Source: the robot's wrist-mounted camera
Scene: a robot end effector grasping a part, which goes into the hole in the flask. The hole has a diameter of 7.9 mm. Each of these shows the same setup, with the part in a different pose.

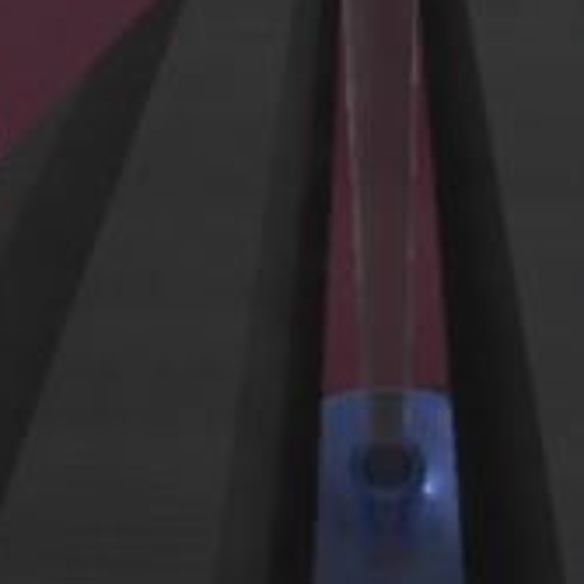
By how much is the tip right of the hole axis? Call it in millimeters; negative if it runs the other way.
0
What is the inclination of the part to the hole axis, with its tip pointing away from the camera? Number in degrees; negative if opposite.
0
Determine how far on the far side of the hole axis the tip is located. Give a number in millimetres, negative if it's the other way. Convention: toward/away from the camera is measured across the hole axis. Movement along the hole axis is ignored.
0
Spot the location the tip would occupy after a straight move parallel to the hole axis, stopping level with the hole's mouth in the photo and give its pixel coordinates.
(387, 465)

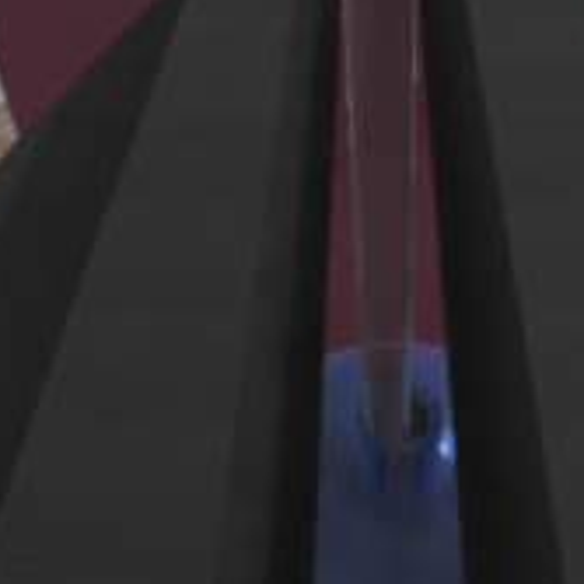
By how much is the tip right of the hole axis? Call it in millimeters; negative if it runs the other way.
-2
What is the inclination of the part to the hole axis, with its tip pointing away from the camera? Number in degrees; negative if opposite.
0
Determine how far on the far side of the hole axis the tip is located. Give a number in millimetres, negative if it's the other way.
-1
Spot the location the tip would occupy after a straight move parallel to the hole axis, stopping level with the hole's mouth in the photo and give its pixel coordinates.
(386, 425)
